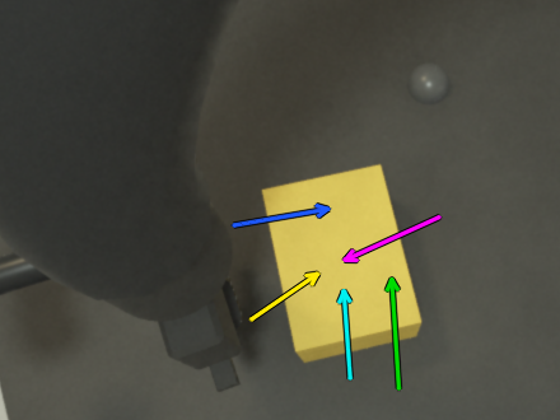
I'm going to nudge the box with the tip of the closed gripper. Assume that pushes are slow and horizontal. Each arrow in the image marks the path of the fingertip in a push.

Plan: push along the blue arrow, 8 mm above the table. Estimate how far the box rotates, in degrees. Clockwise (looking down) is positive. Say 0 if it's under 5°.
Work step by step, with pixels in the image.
The push goes from (234, 225) to (327, 209).
In the image, it goes mostly right.
The center of mass is at (341, 265). Projected to the push's height, it's at (342, 272).
The push's line passes above the center of mass.
Pushing right, above the center of mass, turns it clockwise.
Answer: 36
